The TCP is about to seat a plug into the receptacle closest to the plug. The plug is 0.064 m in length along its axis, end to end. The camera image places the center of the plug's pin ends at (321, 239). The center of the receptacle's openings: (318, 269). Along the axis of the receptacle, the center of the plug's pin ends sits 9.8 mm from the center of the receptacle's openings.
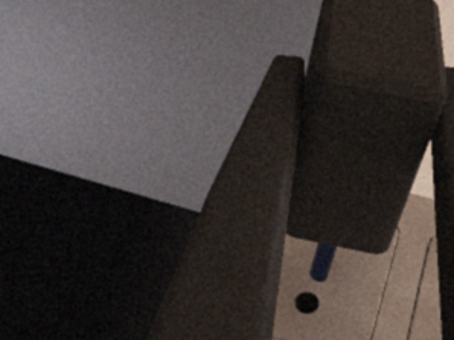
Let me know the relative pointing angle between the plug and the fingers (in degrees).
90
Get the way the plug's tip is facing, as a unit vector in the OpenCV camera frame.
[-0.15, 0.82, 0.55]
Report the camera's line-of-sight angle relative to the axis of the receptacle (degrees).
36
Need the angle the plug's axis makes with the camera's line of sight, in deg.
39
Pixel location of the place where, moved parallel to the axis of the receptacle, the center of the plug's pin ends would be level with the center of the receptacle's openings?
(320, 265)
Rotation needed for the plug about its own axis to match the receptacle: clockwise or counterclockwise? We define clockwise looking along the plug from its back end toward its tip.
clockwise
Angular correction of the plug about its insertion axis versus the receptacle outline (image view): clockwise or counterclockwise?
clockwise
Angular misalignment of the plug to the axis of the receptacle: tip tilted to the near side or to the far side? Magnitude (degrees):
0 deg
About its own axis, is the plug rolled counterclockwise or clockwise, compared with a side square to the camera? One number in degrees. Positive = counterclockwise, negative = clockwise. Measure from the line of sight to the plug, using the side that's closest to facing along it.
9
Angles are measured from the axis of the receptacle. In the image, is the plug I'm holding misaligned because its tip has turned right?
No
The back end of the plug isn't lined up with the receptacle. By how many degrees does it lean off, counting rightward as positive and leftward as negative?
+9°
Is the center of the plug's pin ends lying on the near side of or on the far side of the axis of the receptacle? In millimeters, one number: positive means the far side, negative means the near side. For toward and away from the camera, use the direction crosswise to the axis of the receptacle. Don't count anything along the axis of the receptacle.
0.9
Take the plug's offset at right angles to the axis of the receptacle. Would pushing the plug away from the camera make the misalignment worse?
Yes
